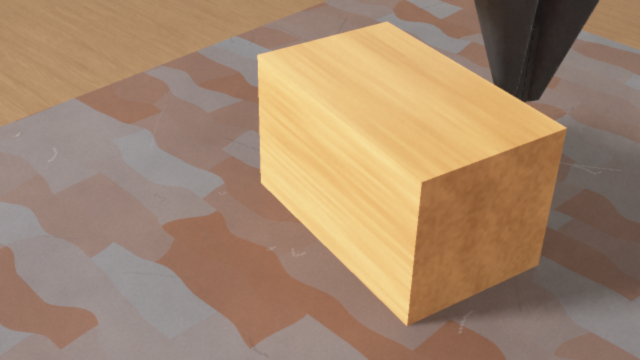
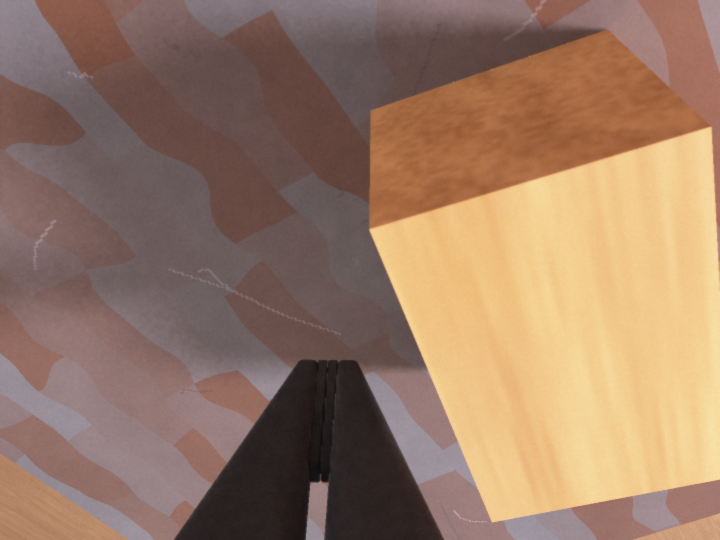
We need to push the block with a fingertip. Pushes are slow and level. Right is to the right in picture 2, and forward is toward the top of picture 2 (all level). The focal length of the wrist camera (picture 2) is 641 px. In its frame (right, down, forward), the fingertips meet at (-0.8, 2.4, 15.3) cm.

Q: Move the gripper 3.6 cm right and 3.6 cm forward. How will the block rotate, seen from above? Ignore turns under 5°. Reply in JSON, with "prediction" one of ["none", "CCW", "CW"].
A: {"prediction": "CW"}

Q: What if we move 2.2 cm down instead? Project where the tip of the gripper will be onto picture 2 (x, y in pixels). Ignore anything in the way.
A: (333, 310)

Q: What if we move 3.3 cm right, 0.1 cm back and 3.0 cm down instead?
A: (453, 295)

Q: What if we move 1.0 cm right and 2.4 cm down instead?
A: (371, 306)

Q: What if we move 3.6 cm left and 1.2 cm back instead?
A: (187, 401)
